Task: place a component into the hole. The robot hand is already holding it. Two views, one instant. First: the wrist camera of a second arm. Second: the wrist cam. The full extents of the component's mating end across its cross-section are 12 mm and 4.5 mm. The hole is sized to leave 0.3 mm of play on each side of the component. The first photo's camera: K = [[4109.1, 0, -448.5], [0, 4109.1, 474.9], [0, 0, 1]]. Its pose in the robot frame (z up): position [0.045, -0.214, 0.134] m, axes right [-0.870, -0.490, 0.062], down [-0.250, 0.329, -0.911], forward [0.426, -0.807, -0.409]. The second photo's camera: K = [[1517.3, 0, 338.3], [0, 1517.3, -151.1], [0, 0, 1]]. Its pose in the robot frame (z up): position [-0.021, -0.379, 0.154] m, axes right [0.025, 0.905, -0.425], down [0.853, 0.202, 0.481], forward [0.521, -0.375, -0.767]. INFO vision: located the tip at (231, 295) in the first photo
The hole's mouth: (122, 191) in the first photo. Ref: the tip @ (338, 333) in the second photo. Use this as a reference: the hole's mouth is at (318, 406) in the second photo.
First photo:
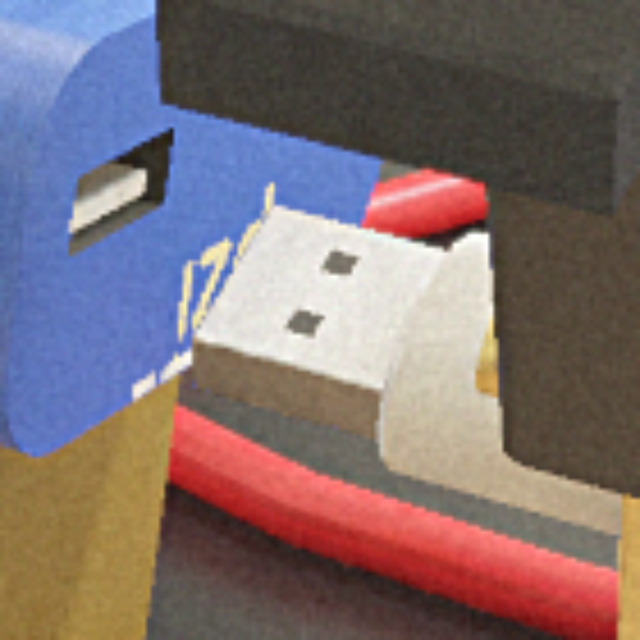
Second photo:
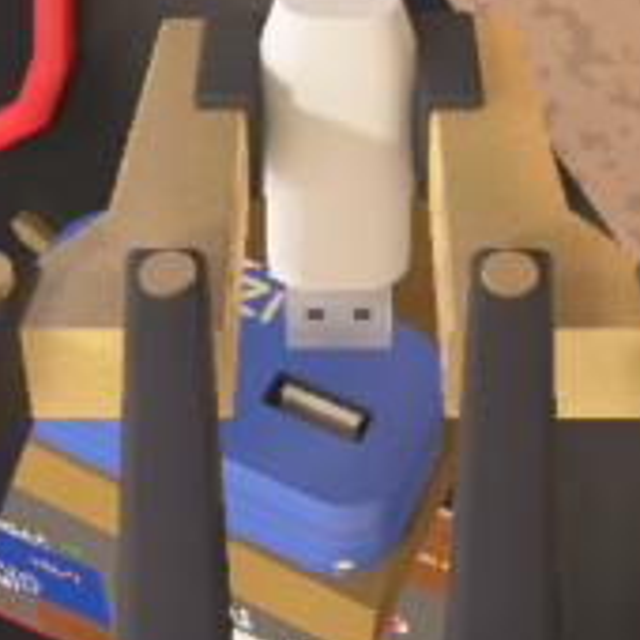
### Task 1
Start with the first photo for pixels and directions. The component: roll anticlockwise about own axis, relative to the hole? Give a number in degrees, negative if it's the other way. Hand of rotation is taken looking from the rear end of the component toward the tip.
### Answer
+25.1

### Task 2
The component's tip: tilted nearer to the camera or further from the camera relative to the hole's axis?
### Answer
nearer

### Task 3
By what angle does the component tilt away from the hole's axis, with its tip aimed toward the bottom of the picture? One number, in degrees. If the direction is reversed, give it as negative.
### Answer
+0.5

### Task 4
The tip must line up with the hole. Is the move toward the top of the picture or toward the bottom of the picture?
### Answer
up

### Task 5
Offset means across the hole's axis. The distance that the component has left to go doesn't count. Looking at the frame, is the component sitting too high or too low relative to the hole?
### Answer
Too low

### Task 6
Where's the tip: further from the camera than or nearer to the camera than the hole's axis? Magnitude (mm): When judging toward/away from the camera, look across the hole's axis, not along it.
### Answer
further, 2 mm
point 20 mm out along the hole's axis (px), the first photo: (434, 277)
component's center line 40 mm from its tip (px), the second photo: (338, 58)
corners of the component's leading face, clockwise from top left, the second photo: (287, 318), (390, 318), (391, 348), (285, 348)
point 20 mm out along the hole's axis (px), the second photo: (327, 290)
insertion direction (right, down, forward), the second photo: [-0.06, 0.83, 0.55]
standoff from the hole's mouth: 8 mm
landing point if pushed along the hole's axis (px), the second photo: (334, 377)
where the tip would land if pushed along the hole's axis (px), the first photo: (113, 262)
